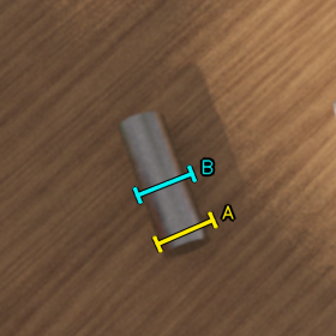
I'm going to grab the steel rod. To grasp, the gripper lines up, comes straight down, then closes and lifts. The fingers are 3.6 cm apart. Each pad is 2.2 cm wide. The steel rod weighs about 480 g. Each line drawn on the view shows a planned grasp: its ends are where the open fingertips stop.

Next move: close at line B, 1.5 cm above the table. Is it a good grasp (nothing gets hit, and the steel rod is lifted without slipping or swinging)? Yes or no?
Yes
